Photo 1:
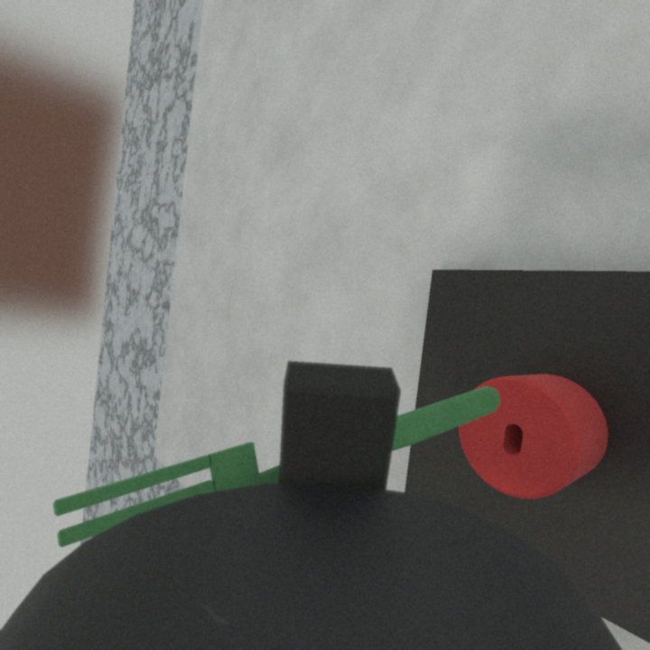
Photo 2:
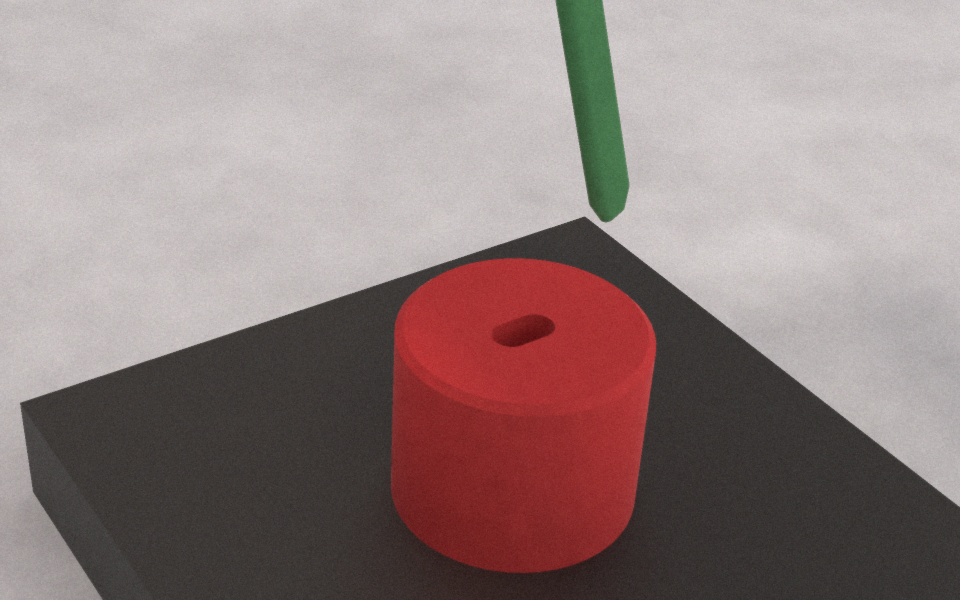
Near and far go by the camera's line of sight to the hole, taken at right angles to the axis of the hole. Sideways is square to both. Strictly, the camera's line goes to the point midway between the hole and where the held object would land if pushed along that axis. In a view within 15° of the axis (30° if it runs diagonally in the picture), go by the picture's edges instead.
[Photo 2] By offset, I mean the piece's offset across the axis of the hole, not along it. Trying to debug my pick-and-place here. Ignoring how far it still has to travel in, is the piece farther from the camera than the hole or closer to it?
Farther
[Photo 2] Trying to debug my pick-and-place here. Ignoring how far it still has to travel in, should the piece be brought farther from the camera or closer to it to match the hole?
Closer
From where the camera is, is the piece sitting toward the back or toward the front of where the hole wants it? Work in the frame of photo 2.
back
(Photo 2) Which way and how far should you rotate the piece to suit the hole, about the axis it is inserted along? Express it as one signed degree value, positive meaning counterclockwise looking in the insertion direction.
-16°
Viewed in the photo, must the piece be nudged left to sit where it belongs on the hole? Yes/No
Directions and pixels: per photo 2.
Yes
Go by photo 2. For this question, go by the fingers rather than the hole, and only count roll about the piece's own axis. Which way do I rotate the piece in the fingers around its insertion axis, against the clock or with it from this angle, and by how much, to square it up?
With the clock, 27°
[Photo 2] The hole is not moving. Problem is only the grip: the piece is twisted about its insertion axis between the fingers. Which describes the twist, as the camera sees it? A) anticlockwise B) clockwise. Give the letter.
A
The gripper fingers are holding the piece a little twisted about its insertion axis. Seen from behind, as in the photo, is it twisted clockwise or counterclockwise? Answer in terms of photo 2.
Counterclockwise
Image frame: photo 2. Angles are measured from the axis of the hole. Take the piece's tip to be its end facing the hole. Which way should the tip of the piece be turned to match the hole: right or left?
Left
